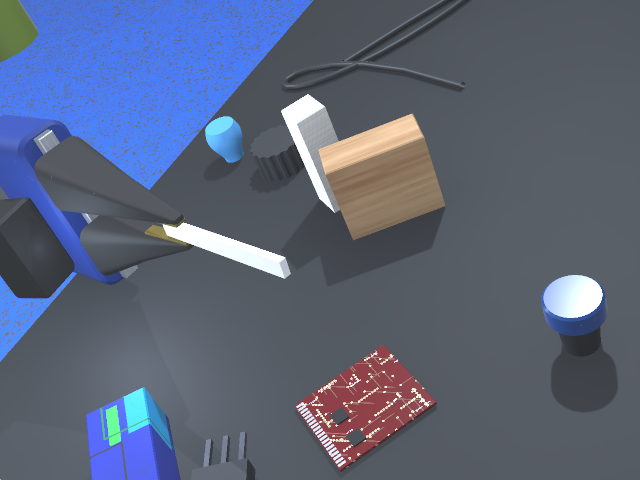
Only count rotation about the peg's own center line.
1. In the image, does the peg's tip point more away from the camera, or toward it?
Toward
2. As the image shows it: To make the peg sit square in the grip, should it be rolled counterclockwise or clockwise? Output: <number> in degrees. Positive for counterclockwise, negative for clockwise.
6
